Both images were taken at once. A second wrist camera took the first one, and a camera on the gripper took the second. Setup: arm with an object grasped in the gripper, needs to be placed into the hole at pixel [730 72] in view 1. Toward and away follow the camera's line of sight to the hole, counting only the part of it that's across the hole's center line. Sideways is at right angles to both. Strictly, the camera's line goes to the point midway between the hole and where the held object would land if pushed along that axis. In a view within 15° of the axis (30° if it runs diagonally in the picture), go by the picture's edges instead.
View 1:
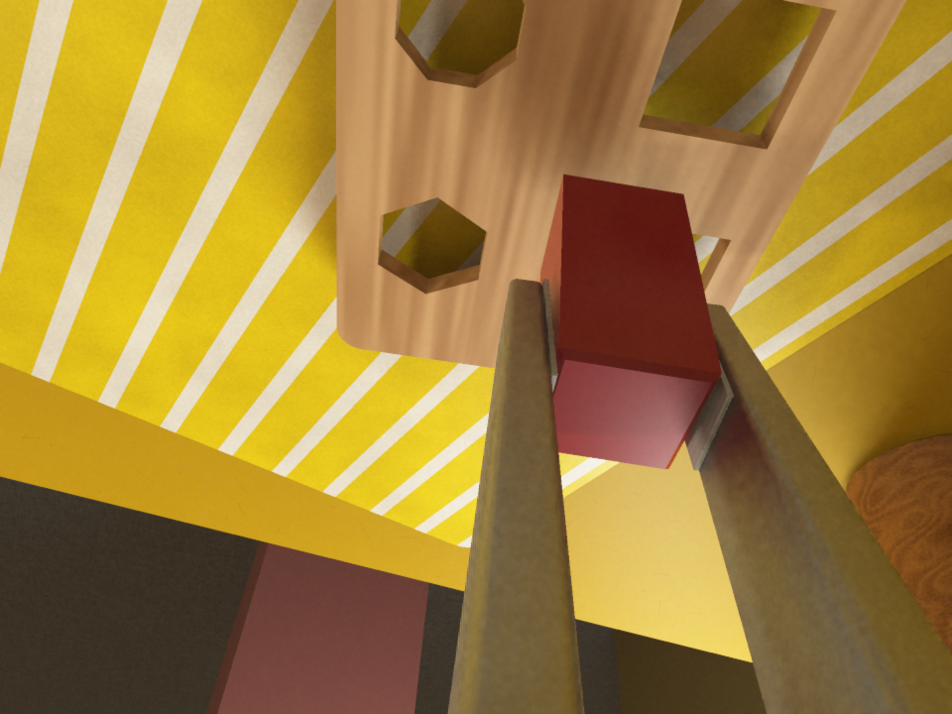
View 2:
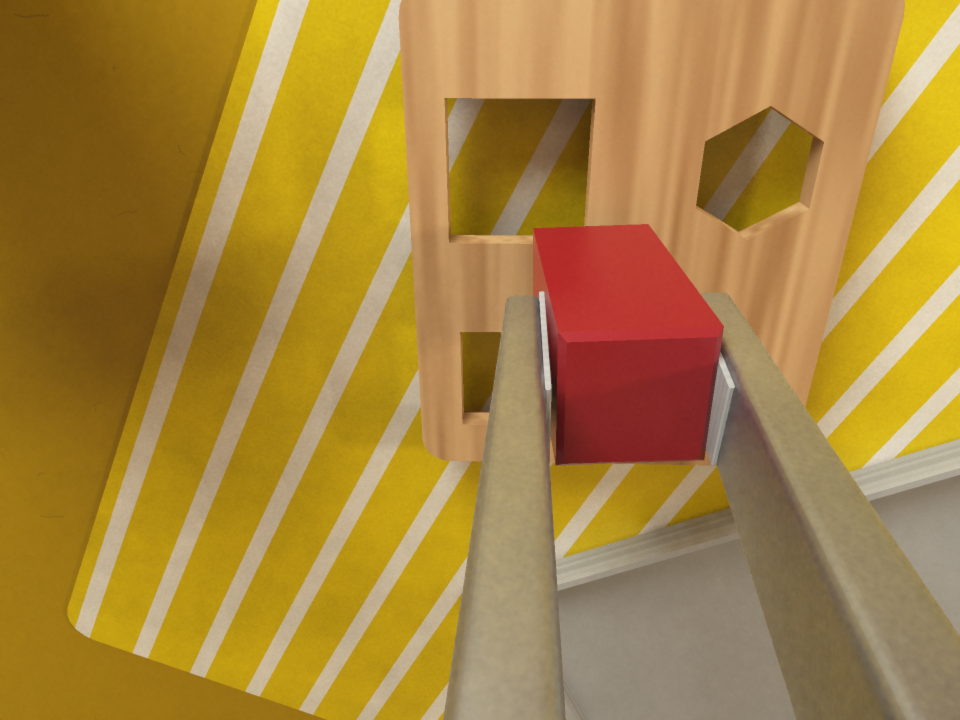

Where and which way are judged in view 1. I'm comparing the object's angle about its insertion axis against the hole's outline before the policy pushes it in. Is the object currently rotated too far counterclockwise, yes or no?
Yes.
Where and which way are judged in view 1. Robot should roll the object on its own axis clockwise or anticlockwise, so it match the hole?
clockwise
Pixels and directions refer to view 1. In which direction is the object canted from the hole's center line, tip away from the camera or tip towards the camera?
away
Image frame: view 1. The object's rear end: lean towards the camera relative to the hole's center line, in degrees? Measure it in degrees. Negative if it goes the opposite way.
2
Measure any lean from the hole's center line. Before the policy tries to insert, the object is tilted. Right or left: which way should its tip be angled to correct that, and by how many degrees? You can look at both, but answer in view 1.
Left, 2 degrees
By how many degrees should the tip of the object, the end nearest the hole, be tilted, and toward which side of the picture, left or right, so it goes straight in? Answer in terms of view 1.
2° to the left
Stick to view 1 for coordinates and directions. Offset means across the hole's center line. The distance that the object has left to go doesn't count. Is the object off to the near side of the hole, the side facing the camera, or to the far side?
far
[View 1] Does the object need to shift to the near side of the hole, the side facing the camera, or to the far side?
near
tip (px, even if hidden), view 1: [607, 231]
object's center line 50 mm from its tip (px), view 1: [617, 402]
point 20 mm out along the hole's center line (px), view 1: [754, 120]
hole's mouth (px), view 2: [514, 380]
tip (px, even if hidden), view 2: [587, 277]
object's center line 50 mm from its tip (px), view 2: [632, 392]
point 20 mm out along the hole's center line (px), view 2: [514, 422]
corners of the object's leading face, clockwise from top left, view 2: [538, 231], [641, 227], [634, 321], [537, 324]
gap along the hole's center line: 11.1 mm
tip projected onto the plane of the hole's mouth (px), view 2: [583, 261]
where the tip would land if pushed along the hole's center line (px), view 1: [604, 203]
